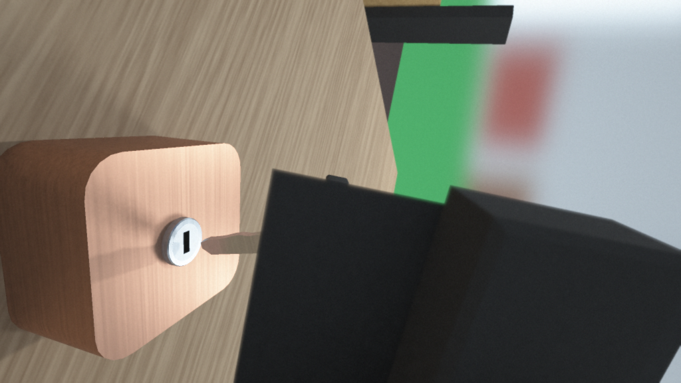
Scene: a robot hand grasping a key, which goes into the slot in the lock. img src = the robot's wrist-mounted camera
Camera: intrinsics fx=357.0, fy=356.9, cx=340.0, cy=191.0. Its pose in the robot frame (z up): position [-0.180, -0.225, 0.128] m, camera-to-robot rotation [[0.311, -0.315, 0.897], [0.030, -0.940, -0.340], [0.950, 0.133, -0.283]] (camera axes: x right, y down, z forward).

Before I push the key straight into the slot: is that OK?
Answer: No. Tilt the key's rear end 12° toward the bottom of the picture, pivoting on its leading end. Roll it 9° clockwise, as seen from its rear end. Shift the key 1 mm toward the bottom of the picture and 2 mm nearer to the camera. Then push it straight in.
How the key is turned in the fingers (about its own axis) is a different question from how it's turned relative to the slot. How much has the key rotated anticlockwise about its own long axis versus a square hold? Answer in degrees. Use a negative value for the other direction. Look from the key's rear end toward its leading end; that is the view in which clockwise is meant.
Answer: +8
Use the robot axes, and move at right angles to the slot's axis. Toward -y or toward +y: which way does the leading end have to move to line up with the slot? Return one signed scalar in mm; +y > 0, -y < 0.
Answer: 0
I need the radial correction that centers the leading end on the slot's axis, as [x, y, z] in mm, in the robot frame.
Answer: [-1.8, 0.4, 0.0]
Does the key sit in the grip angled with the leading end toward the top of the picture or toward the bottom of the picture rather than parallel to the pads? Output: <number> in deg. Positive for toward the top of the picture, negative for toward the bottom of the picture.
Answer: -20
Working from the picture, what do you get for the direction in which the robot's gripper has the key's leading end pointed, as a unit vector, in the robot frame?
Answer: [-0.11, -0.18, -0.98]
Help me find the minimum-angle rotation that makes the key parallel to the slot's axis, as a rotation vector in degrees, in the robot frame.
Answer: [10, -6, 0]
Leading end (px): [203, 243]
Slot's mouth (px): [186, 242]
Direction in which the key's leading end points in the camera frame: [-0.97, 0.07, 0.24]
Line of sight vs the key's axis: 55°
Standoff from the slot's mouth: 6 mm
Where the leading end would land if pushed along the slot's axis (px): [189, 240]
